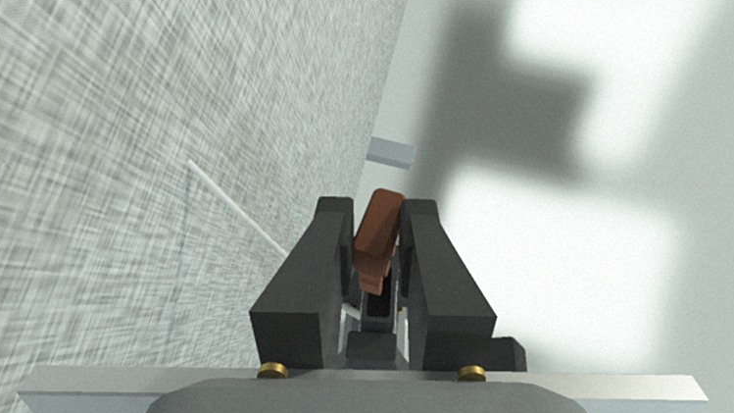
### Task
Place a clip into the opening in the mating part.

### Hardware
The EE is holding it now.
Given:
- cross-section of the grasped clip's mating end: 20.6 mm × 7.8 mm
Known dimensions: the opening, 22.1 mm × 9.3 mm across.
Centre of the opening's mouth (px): (379, 290)
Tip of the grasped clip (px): (377, 269)
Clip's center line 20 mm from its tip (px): (378, 244)
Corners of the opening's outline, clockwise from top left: (370, 264), (392, 265), (389, 318), (365, 316)
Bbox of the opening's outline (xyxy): [365, 264, 392, 318]
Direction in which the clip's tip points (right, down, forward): [-0.04, 0.54, 0.84]
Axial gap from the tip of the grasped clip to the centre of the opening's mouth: 14 mm
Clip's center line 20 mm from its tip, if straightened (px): (378, 244)
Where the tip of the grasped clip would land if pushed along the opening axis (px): (377, 284)
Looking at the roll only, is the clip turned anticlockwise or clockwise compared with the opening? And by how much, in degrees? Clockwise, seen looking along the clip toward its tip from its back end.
15° clockwise
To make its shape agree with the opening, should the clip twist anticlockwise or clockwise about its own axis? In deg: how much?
15° anticlockwise
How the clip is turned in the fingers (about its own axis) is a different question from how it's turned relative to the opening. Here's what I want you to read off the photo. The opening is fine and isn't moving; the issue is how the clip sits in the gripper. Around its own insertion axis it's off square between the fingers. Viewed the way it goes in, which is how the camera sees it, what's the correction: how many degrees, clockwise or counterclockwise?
17 degrees counterclockwise
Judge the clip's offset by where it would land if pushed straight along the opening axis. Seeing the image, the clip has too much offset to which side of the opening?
The left
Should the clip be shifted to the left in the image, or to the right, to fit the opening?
It should be shifted to the right.
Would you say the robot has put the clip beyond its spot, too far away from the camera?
Yes
